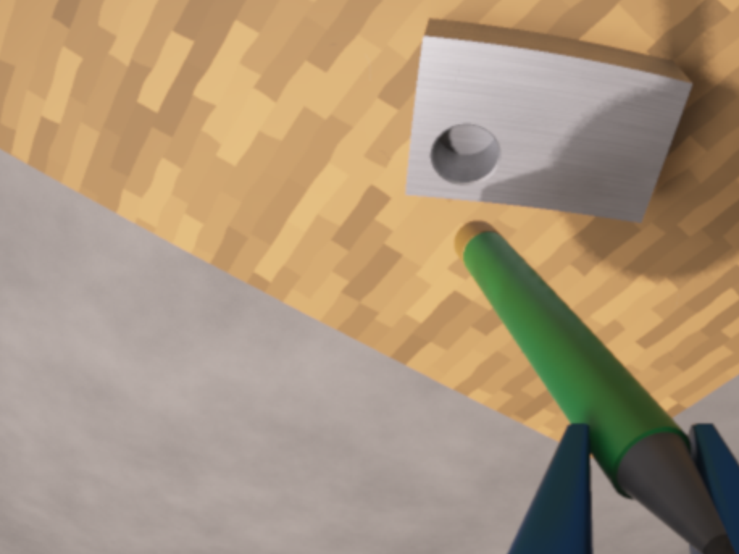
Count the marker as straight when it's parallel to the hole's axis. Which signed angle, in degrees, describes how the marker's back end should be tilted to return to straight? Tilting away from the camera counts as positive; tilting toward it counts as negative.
+17°
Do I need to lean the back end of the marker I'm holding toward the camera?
No.
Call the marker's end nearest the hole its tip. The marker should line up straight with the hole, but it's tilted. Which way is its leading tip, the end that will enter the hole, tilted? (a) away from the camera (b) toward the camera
a
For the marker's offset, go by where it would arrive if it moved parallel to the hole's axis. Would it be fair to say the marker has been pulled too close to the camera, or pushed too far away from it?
pushed
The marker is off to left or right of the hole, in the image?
Right
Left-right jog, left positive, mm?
3.0 mm
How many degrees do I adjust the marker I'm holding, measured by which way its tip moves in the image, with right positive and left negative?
13°
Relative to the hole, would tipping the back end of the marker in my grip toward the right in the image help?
No
